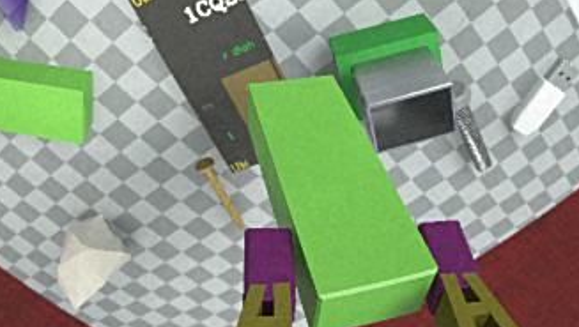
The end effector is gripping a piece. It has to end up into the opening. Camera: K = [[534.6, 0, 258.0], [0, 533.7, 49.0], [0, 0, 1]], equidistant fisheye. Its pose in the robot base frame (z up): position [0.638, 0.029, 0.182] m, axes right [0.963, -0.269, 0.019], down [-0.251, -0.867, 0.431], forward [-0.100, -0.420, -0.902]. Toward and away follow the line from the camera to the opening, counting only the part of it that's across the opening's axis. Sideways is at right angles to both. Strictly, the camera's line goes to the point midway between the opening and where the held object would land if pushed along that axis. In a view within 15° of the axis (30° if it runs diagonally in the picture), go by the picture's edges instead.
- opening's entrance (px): (414, 120)
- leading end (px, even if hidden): (289, 100)
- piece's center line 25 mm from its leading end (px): (312, 156)
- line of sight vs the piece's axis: 39°
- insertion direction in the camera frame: [-0.02, -0.43, 0.90]
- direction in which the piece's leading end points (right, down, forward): [-0.20, -0.51, 0.84]
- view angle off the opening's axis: 37°
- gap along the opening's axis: 3.0 mm
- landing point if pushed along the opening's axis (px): (288, 95)
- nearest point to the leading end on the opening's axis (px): (416, 125)
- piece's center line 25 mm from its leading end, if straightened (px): (296, 150)
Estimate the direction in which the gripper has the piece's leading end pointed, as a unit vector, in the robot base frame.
[-0.15, 0.14, -0.98]
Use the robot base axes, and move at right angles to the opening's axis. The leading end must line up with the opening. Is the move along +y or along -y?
-y
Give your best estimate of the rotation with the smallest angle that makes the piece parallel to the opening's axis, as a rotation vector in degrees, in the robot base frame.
[-8, -9, 0]
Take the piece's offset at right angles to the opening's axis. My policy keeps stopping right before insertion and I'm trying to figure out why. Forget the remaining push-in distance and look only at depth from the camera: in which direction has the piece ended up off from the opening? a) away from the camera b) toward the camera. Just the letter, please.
b
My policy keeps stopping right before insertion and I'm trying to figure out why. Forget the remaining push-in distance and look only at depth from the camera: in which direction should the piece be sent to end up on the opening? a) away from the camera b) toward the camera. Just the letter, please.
a
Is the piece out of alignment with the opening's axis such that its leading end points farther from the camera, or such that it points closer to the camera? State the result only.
closer
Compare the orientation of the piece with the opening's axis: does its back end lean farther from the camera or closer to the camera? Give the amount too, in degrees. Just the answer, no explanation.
9° farther
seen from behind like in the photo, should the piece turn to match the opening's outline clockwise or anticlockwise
anticlockwise
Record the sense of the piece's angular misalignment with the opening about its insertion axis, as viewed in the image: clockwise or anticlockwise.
clockwise
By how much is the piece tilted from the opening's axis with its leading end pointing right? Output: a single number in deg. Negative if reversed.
-8
